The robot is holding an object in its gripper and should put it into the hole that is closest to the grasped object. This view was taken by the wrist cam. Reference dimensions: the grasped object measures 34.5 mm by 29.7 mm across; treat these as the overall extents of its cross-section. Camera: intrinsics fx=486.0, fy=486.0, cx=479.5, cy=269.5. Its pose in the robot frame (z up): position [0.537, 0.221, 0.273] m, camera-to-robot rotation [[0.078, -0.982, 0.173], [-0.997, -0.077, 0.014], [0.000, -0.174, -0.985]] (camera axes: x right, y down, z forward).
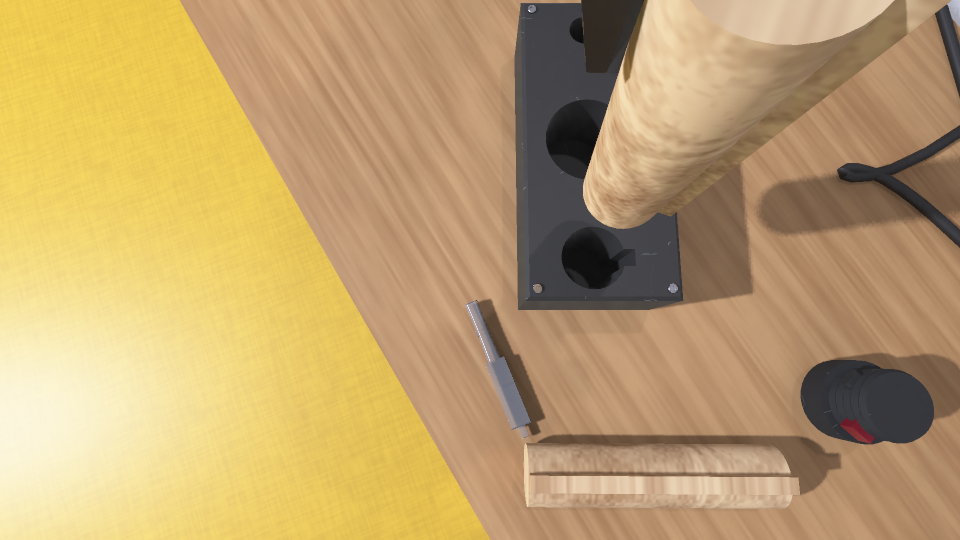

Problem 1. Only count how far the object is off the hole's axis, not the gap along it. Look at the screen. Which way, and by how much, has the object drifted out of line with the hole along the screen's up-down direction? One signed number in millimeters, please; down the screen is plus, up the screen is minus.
-16 mm
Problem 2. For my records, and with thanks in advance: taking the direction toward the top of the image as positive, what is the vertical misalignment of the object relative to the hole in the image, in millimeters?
+16 mm
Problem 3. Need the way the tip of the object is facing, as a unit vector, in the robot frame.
[0.09, -0.12, -0.99]
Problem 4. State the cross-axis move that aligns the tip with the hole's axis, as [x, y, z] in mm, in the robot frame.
[-15.9, -0.9, 0.0]
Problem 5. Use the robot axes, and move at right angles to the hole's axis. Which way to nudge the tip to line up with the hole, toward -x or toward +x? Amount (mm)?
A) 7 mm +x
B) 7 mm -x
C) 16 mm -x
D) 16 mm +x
C
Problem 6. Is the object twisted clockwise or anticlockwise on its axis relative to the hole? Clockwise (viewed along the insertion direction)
clockwise
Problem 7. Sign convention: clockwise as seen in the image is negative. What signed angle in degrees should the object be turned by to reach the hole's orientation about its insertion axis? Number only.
21
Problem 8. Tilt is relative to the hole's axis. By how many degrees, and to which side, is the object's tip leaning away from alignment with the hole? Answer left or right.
7 degrees, right
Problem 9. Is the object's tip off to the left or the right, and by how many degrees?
The right, 7°
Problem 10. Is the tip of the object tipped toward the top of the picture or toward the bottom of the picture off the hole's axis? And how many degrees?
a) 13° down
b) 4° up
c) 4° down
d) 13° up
b
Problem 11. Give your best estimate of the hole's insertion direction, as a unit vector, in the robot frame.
[0.00, 0.00, -1.00]
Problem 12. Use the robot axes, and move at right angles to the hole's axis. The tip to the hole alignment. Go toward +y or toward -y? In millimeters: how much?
1 mm -y
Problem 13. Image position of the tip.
(622, 189)
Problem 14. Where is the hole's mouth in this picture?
(593, 257)
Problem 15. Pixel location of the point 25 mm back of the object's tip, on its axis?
(635, 170)
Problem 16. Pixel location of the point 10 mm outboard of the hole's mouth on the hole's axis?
(598, 253)
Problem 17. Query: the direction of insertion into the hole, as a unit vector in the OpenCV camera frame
[0.00, 0.17, 0.98]
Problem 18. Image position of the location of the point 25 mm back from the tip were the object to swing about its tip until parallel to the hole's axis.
(645, 164)
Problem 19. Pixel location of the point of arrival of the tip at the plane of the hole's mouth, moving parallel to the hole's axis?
(592, 224)
